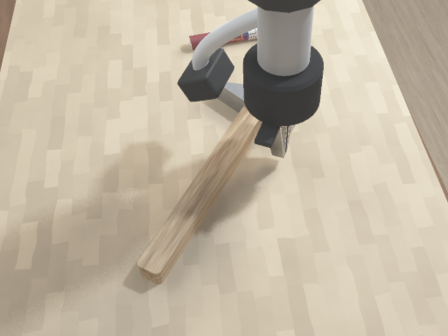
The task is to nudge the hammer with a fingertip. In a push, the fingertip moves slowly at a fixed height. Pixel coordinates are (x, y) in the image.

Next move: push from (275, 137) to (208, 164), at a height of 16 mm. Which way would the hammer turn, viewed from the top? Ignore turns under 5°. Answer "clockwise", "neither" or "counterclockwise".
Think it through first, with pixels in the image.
In the image, it goes mostly left.
The center of mass is at (256, 114).
The push's line passes below the center of mass.
Pushing left, below the center of mass, turns it clockwise.
Answer: clockwise
